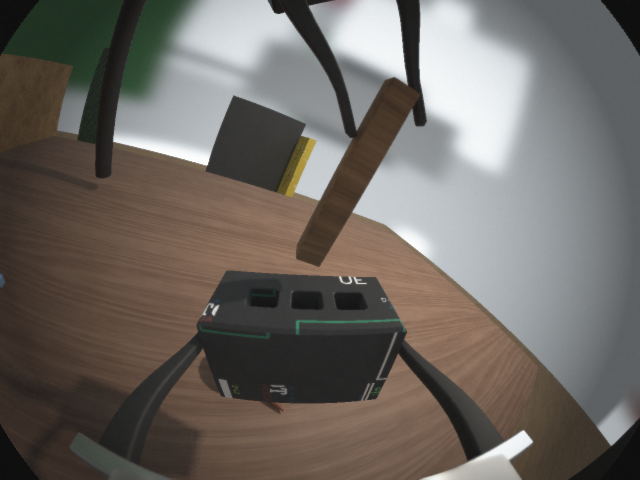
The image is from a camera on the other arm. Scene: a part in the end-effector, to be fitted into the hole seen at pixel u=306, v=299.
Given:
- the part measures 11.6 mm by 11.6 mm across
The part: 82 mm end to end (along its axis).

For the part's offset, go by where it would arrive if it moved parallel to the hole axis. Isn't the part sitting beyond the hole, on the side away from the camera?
Yes
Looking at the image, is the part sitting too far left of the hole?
Yes
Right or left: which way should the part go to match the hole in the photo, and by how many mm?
Right, 1 mm
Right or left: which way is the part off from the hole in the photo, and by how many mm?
Left, 1 mm
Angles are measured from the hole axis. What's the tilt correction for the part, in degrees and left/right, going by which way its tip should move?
21° right
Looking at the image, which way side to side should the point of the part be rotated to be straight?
Right
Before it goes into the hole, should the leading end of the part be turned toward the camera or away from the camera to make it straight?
toward
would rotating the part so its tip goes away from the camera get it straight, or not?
no
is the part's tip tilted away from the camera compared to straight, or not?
yes
